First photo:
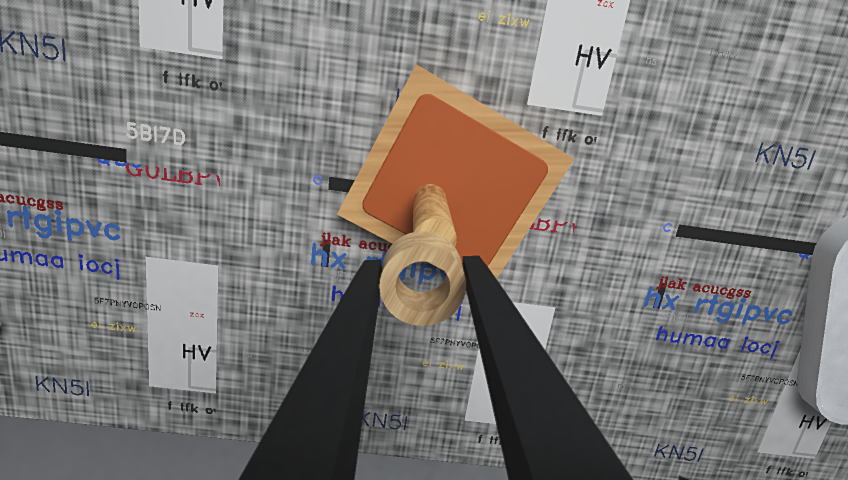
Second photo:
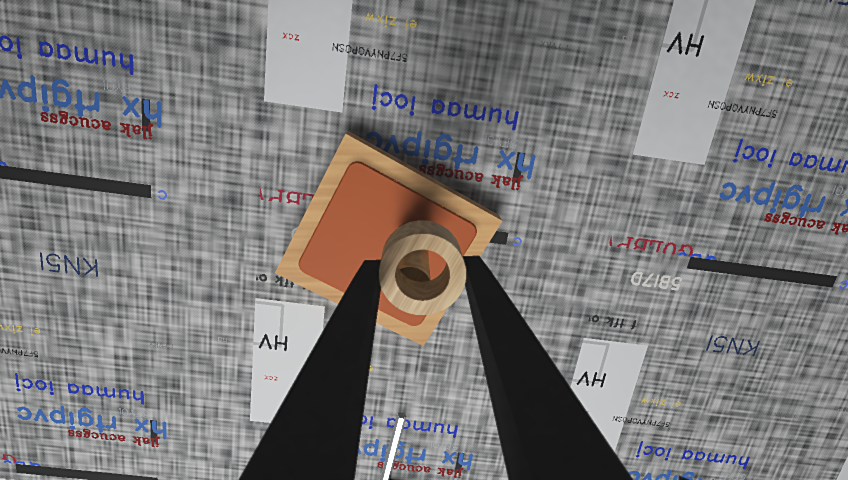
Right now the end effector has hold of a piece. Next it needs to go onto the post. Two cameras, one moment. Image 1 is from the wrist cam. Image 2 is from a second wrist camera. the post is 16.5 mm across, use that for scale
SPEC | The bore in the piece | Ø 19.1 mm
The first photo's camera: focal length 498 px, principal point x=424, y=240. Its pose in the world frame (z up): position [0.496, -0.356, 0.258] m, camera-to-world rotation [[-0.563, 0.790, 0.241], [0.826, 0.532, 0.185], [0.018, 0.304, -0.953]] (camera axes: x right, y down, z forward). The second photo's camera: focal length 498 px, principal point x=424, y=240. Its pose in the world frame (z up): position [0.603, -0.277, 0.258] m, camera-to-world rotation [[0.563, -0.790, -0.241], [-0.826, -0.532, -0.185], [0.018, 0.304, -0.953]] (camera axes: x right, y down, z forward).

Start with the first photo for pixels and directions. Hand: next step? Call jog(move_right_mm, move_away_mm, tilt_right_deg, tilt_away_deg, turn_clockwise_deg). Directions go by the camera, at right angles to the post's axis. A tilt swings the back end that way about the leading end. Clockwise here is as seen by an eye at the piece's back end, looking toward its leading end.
jog(5.6, -11.3, 0, 0, 0)

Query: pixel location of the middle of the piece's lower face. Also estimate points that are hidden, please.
x=422, y=269

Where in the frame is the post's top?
x=434, y=239

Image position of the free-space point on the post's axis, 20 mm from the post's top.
x=436, y=257

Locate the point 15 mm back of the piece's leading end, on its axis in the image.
x=422, y=284

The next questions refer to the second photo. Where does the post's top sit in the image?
x=409, y=286

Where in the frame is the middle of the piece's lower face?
x=421, y=258

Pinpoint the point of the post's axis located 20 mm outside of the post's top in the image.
x=409, y=309

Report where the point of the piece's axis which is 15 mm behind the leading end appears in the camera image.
x=422, y=273

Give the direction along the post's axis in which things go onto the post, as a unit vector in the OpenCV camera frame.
[-0.02, -0.30, 0.95]

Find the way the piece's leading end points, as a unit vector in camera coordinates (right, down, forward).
[-0.02, -0.30, 0.95]

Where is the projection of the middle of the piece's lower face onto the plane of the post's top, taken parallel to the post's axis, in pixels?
x=421, y=258

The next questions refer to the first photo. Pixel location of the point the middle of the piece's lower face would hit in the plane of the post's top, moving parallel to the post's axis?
x=422, y=268

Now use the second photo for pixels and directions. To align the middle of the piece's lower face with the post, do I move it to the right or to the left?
left

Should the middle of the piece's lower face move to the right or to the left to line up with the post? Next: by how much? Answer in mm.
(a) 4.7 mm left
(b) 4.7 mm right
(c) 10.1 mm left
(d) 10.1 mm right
a

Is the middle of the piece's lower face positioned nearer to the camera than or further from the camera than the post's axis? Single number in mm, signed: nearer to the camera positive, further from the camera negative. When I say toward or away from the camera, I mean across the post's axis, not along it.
11.7
